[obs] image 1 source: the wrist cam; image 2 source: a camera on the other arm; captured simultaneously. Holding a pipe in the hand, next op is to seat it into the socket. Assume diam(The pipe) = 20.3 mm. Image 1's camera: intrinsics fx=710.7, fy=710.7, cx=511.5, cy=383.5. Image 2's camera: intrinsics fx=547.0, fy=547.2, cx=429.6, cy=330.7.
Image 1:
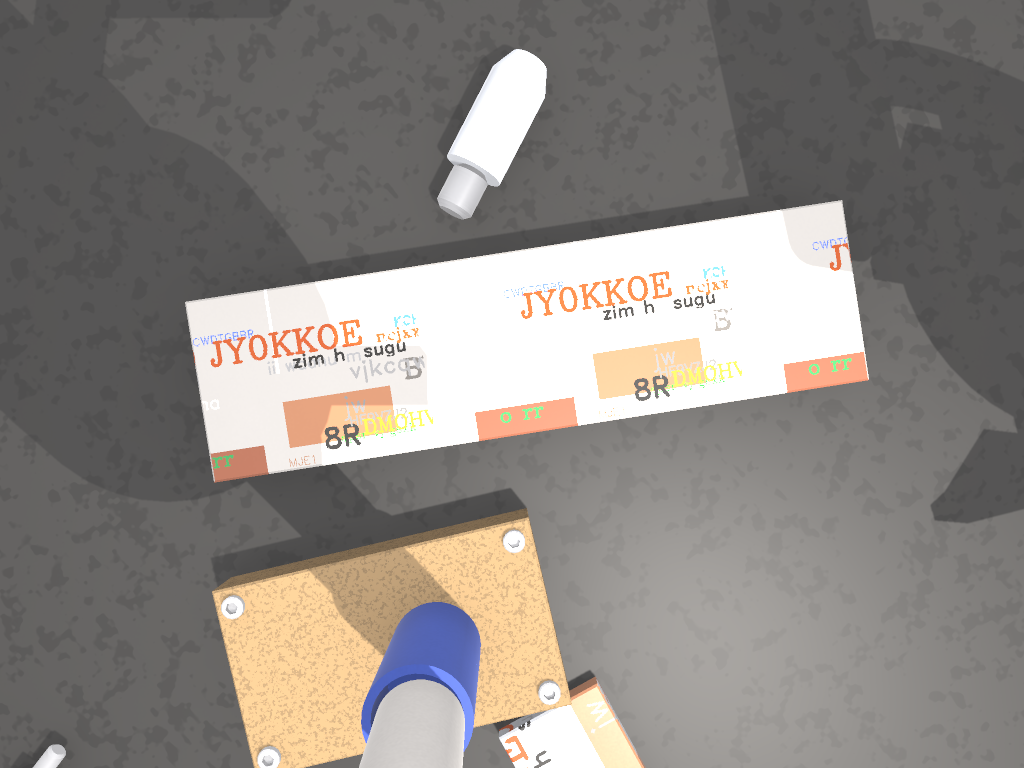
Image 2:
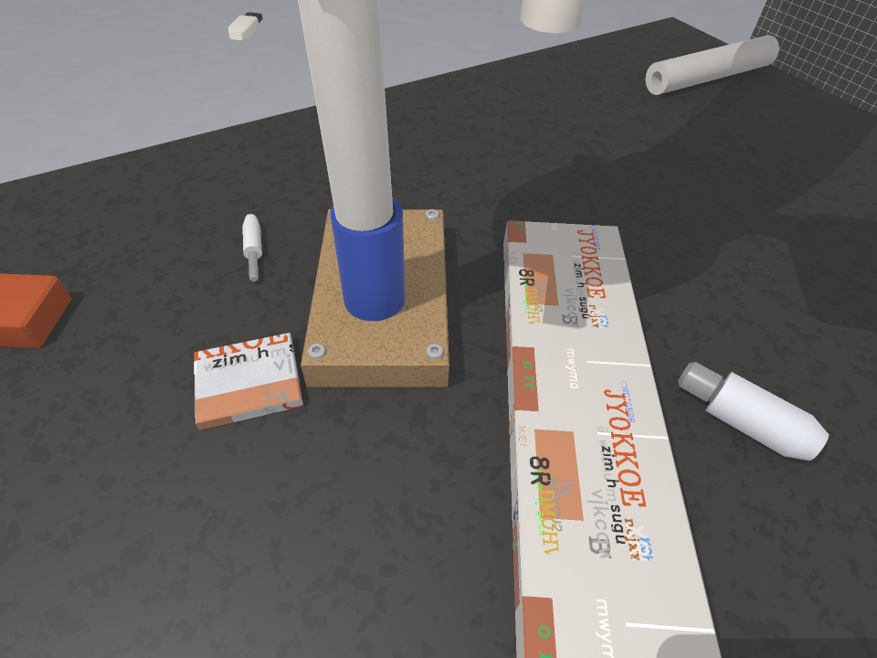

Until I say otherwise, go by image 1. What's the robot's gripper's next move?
Shift the pipe 0.8 mm left. Then push it straight in.
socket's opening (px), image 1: (417, 720)
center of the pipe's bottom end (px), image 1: (420, 724)
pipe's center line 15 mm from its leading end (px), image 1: (413, 760)
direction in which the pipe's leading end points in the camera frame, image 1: [-0.04, -0.02, 1.00]
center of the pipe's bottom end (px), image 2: (364, 211)
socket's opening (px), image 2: (366, 211)
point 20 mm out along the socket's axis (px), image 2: (362, 162)
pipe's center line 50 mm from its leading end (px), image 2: (347, 69)
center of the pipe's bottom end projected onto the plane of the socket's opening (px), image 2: (364, 212)
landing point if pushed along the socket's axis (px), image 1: (420, 723)
